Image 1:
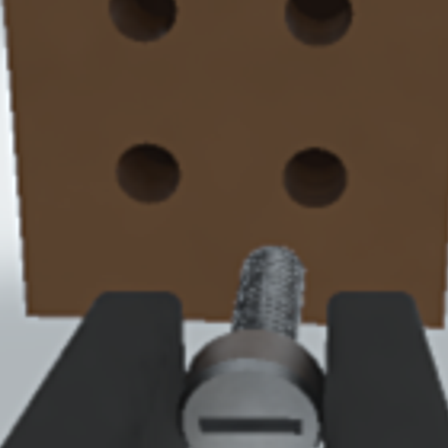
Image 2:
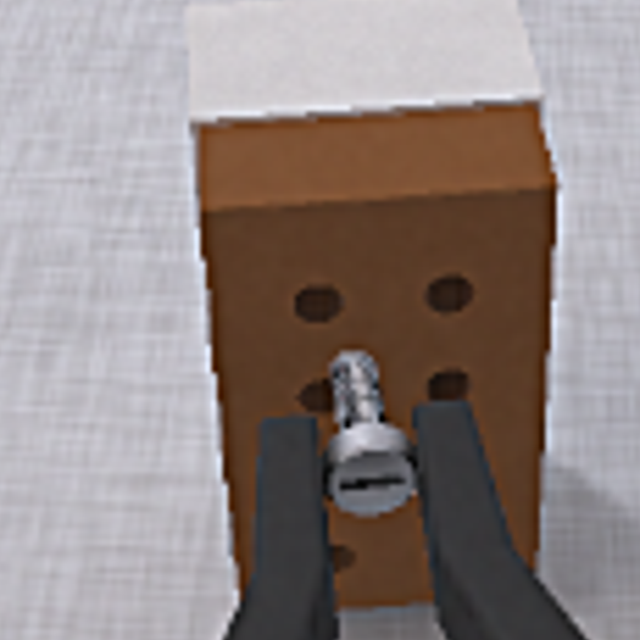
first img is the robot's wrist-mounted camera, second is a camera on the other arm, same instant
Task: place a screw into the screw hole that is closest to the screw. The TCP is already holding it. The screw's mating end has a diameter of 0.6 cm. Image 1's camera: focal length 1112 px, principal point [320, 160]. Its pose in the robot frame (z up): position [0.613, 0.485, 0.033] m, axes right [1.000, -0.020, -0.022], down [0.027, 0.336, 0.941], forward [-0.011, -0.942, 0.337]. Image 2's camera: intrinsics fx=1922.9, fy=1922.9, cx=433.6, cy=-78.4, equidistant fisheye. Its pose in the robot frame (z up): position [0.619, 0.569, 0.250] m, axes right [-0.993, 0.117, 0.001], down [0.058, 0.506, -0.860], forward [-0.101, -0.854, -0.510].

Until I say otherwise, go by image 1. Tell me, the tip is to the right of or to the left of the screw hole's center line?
Left
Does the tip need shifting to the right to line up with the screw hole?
Yes
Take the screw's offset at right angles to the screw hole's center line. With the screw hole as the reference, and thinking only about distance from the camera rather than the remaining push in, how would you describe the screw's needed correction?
Closer to the camera
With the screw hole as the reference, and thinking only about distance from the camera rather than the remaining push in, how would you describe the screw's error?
Further from the camera than the target
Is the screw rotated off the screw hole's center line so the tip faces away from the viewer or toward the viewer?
Toward
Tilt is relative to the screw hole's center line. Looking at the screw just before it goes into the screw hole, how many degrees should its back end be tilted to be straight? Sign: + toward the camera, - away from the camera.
+6°
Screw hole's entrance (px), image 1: [315, 178]
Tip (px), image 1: [273, 271]
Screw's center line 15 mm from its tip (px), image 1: [259, 367]
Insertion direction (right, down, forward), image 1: [0.02, -0.34, 0.94]
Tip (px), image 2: [353, 369]
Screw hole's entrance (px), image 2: [318, 304]
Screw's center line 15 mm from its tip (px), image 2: [365, 444]
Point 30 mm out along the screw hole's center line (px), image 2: [335, 464]
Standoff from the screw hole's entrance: 16.5 mm
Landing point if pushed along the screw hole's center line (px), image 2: [343, 284]
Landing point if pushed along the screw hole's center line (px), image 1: [282, 205]
